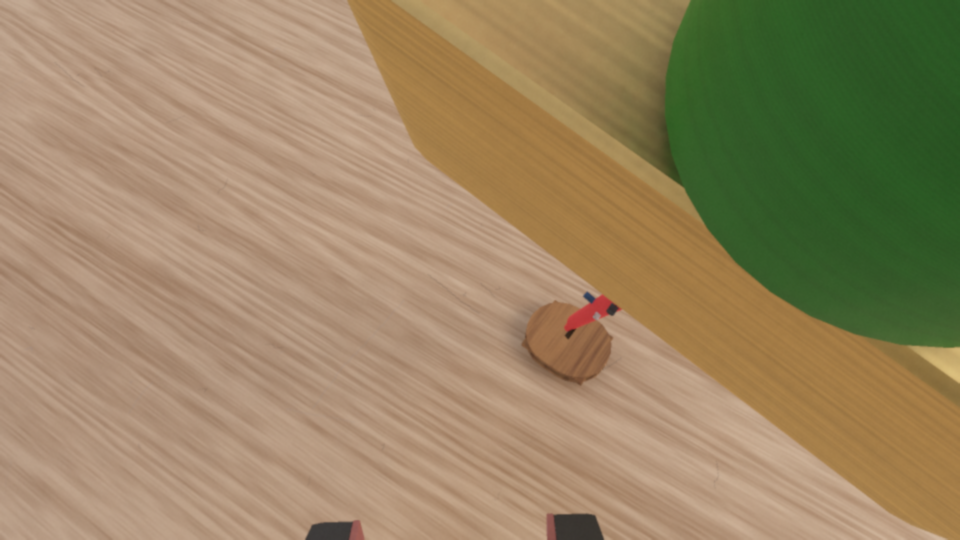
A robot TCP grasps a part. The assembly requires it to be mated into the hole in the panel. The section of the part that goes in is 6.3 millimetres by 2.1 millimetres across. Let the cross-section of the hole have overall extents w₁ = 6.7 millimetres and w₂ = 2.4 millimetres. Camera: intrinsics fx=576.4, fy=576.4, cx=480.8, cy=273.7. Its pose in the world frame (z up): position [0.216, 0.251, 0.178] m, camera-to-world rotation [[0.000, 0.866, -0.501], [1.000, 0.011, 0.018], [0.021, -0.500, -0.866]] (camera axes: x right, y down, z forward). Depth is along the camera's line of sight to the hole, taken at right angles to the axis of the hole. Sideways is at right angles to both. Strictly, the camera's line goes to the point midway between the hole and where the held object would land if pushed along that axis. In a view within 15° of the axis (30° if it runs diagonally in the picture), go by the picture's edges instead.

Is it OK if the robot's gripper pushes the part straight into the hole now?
Not yet. Tilt the part's tail end 17° left and 7° farther from the camera, pivoting on its lower end. Move the part 1.6 mm right and 6.5 mm farther from the camera. Then slide it straight in.

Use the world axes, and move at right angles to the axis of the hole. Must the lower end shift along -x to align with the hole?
yes

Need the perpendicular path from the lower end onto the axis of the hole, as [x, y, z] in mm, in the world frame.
[-5.4, 4.0, 0.0]

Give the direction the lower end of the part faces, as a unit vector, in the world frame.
[-0.22, -0.23, -0.95]

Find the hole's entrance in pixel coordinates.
[570, 332]

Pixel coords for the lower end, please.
[568, 324]

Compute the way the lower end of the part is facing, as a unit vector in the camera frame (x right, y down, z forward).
[-0.25, 0.29, 0.93]

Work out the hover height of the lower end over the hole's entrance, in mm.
19.5 mm

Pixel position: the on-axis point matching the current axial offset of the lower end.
[578, 311]

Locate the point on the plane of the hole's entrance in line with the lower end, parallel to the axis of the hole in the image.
[561, 344]

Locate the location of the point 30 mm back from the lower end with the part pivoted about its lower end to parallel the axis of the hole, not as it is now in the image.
[582, 286]
